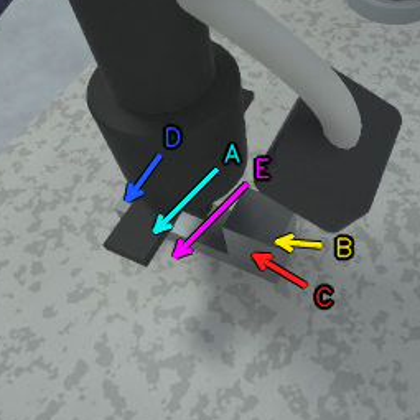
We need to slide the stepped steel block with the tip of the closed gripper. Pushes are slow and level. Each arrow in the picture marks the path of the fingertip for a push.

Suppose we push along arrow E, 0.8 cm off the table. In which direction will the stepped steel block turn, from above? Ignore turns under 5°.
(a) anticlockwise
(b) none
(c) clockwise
a
